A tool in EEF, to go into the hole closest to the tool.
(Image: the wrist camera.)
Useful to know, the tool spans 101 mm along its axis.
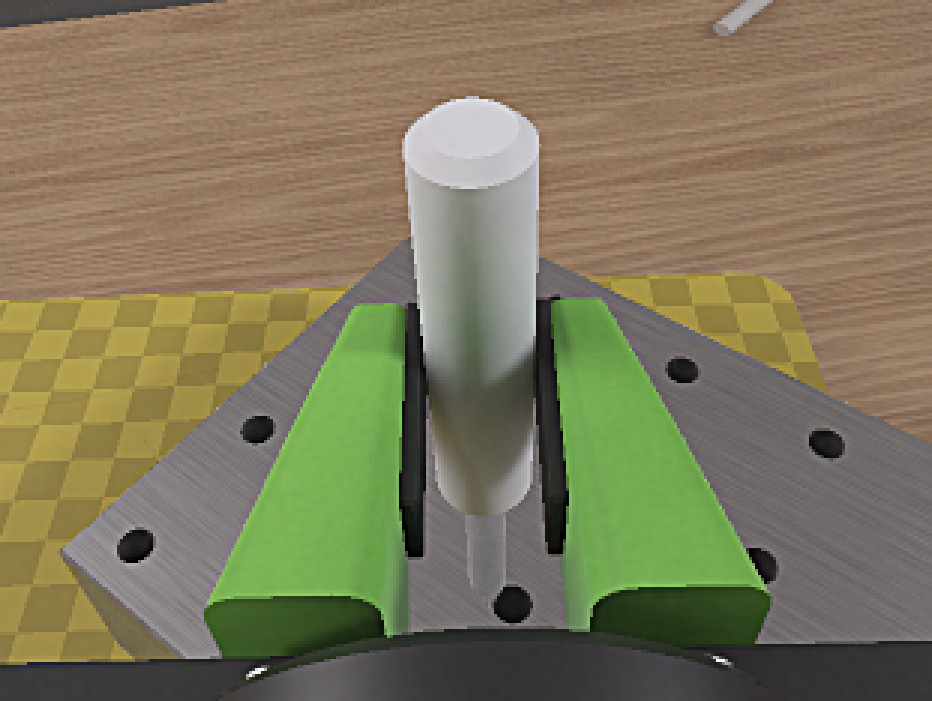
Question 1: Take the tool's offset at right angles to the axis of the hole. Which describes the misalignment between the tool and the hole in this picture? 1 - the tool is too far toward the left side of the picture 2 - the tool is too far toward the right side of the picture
1
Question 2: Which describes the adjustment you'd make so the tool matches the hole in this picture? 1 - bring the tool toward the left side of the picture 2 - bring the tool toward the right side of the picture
2
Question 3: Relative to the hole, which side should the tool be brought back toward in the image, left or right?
Right
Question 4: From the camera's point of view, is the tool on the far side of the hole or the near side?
The near side
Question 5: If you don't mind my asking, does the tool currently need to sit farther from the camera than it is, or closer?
farther
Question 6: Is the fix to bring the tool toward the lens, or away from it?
Away from the lens, 2.8 mm.
